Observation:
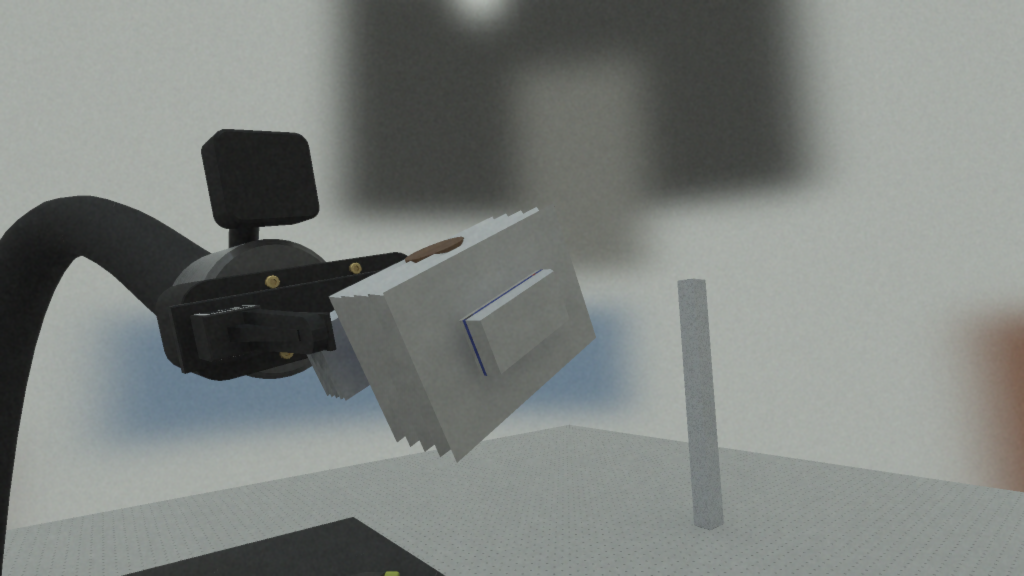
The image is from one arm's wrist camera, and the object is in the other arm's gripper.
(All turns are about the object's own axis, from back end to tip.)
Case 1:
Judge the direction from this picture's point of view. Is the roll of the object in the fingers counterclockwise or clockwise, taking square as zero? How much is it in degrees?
15 degrees counterclockwise

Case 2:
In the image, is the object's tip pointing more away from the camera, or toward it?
toward

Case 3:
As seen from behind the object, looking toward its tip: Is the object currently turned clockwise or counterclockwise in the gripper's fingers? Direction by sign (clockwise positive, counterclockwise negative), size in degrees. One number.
15

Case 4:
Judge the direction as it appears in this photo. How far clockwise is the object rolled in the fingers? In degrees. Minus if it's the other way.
-15
